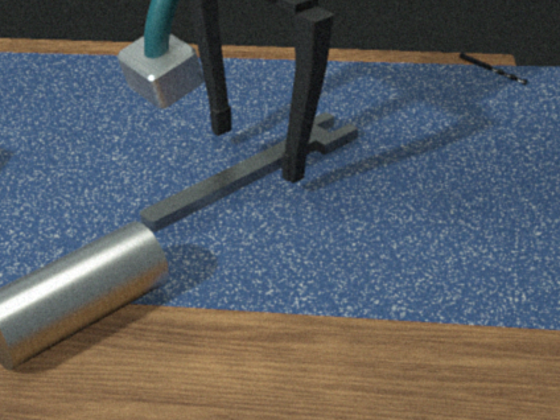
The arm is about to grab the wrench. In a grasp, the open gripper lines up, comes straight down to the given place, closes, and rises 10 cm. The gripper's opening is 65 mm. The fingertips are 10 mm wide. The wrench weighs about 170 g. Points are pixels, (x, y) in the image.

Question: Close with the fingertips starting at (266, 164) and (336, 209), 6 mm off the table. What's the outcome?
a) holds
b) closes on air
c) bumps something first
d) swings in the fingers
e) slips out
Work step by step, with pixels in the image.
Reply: Way in: a finger hits the wrench at (267, 156).
Answer: c
